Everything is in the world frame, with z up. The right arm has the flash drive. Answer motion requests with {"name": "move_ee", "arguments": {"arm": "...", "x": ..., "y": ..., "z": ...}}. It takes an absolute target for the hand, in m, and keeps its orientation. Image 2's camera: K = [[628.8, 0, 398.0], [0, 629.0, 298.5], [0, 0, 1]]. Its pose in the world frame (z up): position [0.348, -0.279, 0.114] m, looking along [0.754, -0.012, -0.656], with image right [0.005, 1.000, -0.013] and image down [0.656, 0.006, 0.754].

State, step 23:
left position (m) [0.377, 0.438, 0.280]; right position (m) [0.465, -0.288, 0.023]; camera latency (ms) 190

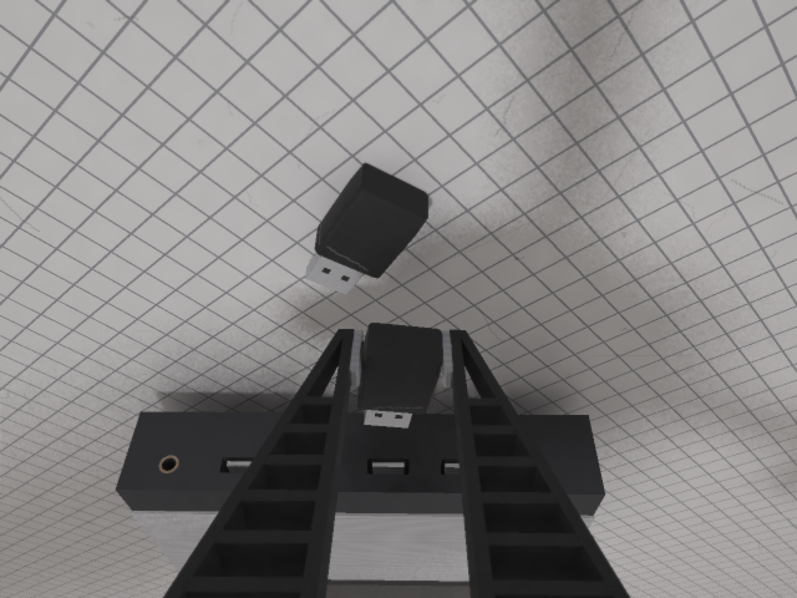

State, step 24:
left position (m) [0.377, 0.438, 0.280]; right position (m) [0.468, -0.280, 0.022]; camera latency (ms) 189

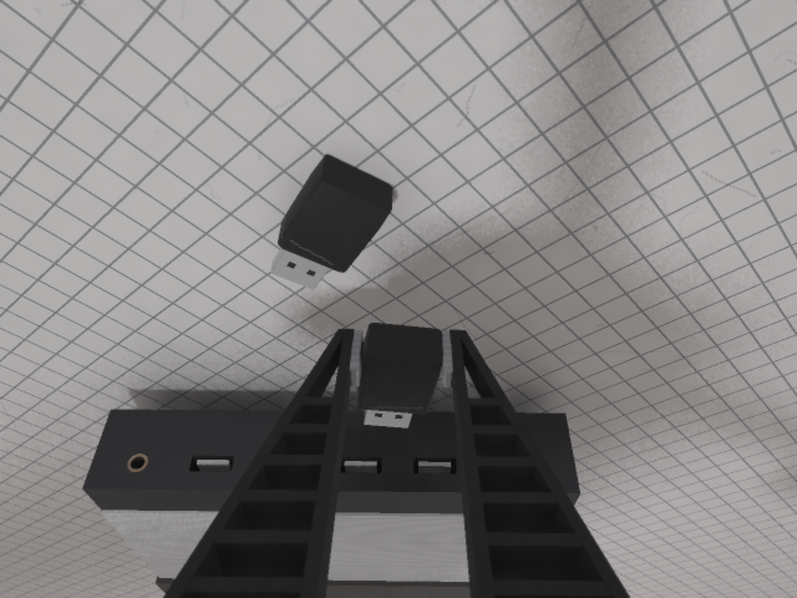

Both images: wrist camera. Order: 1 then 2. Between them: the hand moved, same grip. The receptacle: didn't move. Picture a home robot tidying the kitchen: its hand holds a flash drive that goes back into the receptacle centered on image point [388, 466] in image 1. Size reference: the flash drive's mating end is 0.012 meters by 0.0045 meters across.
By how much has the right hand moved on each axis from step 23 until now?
[0.003, 0.008, -0.001]
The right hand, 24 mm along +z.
{"name": "move_ee", "arguments": {"arm": "right", "x": 0.468, "y": -0.280, "z": 0.046}}
